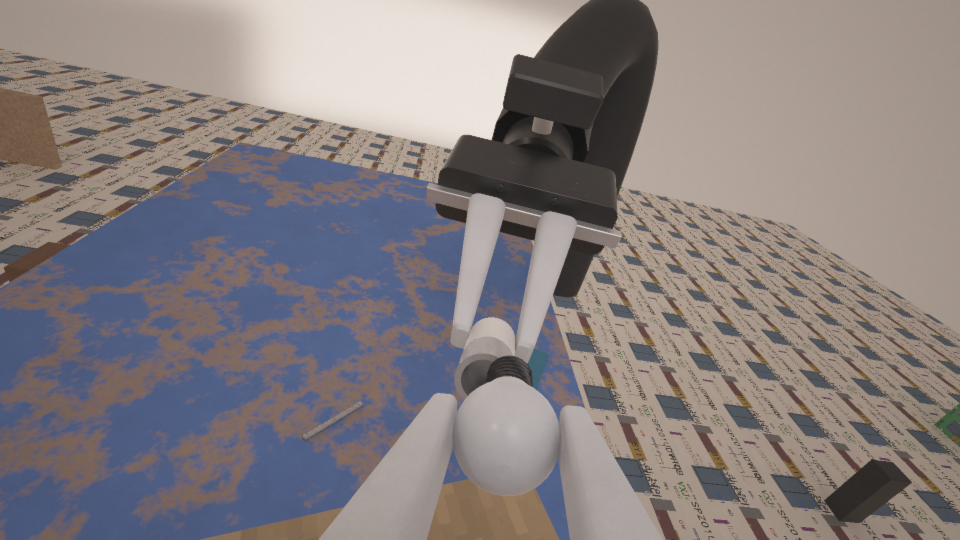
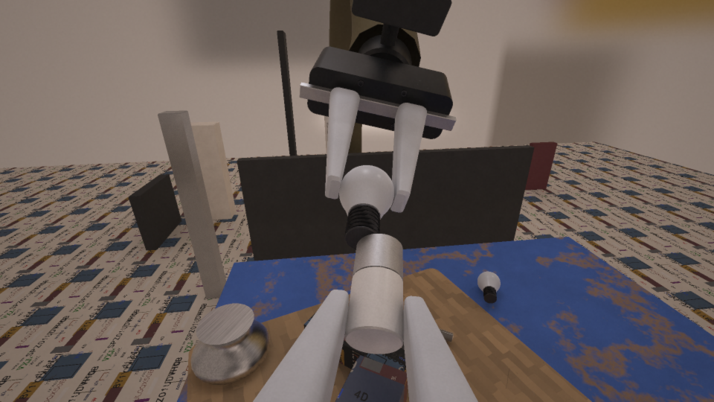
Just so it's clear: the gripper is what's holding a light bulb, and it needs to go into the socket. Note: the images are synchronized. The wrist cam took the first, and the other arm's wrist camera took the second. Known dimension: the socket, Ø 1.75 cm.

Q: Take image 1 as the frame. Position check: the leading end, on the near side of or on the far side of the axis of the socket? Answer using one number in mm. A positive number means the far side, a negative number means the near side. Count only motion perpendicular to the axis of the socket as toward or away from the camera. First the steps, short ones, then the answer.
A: Image 1: leading end at x=509, y=375, socket at x=483, y=381
Image 2: leading end at x=361, y=239, socket at x=379, y=249
Let g be the gap along the axis, d the offset away from image 1's camera, and s the offset to the right in image 1
s ≈ 9.3 mm
In image 1 it looks -4.1 mm out along the axis: 0.45 g + 0.89 d - 0.06 s = -4.1
In image 2 it looks 3.8 mm out along the axis: 0.77 g - 0.63 d + 0.08 s = 3.8
Solving: g = 0.5 mm, d = -4.2 mm
Answer: -4.2
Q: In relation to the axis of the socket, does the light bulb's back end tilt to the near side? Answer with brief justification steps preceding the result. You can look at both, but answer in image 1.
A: If it were straight, the light bulb would be seen about 25° from end-on
It's seen about 28° from end-on
Its back end leans 28 - 25 = 3° to the far side, so its leading end points to the near side
Answer: No
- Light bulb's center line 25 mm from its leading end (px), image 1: x=507, y=413
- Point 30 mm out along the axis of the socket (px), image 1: x=475, y=425
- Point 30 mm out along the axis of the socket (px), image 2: x=382, y=207
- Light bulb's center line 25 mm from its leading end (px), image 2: x=365, y=205
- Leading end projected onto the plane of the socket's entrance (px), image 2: x=361, y=240
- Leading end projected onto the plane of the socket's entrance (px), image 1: x=509, y=374
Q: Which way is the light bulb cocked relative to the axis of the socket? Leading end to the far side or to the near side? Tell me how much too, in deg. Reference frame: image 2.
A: Near side, 2°
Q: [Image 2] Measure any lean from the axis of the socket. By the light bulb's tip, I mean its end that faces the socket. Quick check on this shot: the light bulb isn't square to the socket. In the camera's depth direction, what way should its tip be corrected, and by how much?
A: Away from the camera, 2°
